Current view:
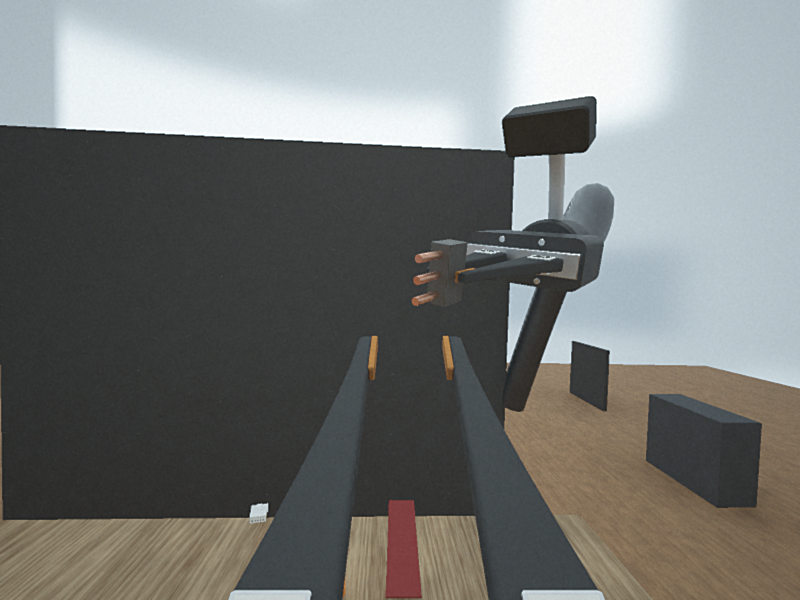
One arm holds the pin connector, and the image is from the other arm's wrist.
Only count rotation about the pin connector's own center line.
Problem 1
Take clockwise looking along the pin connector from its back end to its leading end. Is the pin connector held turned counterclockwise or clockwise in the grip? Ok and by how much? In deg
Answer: 4 deg counterclockwise
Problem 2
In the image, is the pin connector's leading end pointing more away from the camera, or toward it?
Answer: Toward
